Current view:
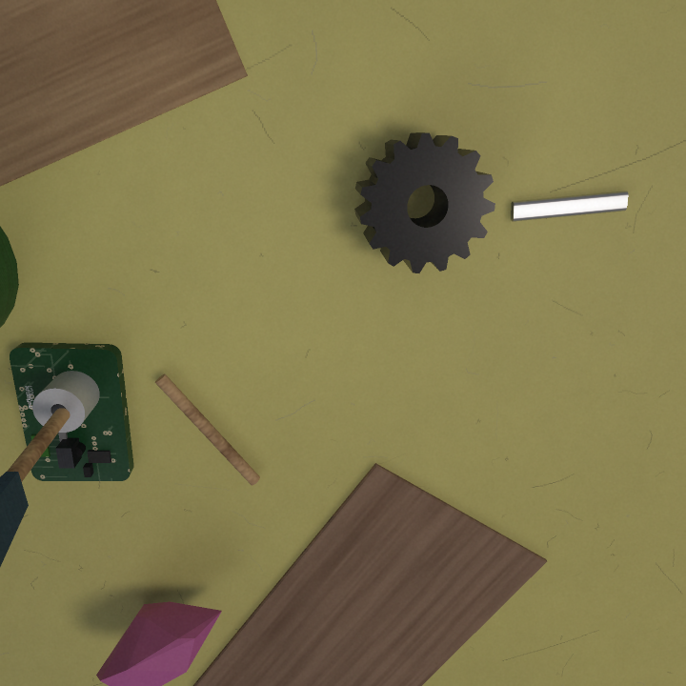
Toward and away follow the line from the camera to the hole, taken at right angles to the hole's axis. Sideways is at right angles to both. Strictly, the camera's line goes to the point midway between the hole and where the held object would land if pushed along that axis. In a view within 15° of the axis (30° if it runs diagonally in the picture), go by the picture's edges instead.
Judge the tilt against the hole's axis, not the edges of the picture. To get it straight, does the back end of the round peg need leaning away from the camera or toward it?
Away from the camera

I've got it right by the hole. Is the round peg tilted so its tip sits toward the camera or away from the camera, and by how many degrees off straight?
Tip away from the camera, 3.2°

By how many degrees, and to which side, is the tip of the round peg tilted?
1.6° to the left

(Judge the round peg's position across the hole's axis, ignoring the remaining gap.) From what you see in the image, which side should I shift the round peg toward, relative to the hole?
The left

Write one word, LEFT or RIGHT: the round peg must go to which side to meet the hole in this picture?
LEFT
